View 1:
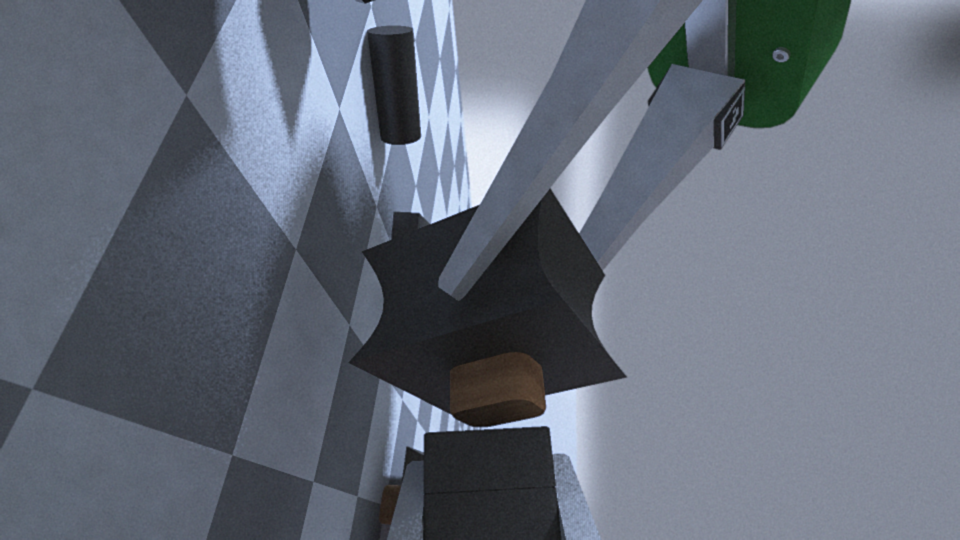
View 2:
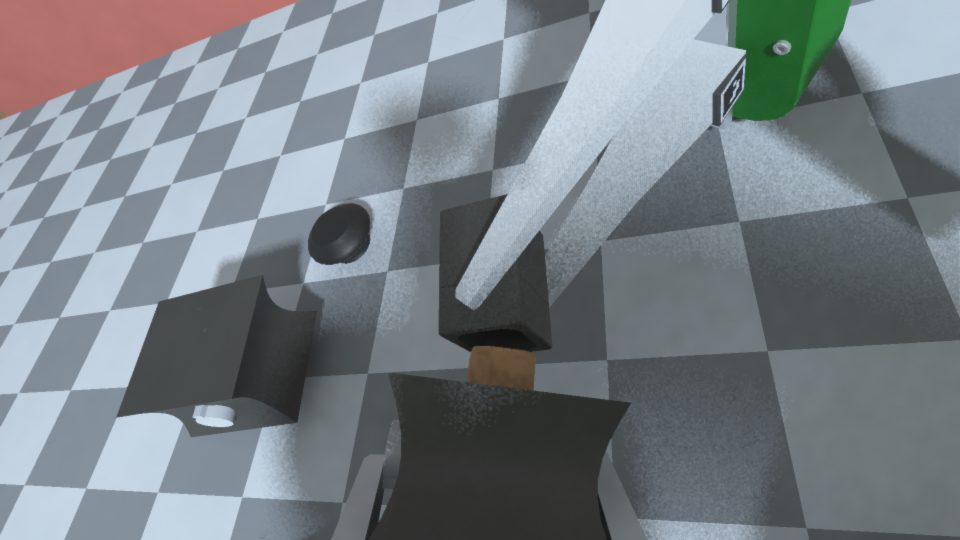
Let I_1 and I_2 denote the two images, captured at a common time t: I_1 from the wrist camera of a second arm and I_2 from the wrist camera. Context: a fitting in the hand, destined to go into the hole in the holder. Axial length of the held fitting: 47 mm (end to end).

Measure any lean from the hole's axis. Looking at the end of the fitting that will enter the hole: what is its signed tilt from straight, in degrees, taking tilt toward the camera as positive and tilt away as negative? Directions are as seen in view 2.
2.7°

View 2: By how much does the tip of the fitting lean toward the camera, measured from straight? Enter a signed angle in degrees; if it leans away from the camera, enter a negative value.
2.7°

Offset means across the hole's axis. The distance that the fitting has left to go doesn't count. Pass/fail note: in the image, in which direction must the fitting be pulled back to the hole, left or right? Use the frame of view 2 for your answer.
Left

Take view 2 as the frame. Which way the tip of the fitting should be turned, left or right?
It should be turned to the left.

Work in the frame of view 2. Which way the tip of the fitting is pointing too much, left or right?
It points too much to the right.

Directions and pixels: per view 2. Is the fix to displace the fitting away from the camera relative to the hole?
Yes

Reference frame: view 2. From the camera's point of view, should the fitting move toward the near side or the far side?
Toward the far side.
